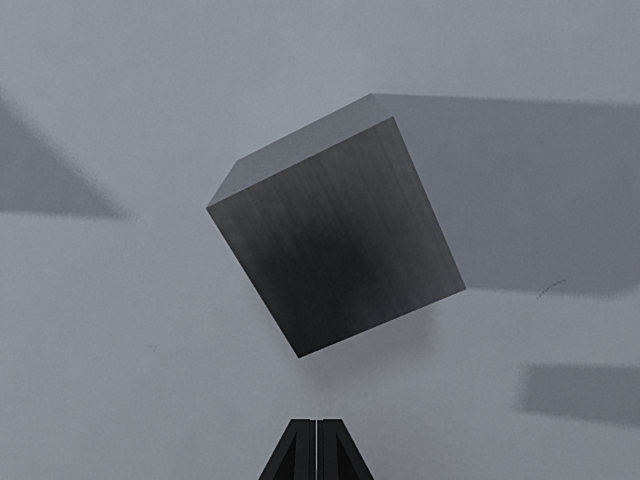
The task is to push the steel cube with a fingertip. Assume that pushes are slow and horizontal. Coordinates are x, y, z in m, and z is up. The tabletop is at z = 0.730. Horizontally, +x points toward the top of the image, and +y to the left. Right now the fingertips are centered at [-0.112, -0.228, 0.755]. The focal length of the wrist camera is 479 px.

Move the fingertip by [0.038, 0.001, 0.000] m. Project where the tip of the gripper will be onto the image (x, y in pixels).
[307, 288]

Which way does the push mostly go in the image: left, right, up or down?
up

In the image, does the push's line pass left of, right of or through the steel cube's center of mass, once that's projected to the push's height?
Left of it

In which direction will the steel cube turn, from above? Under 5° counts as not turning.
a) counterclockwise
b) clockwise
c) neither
b

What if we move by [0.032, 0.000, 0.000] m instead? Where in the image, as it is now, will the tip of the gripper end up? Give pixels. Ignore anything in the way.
[315, 316]
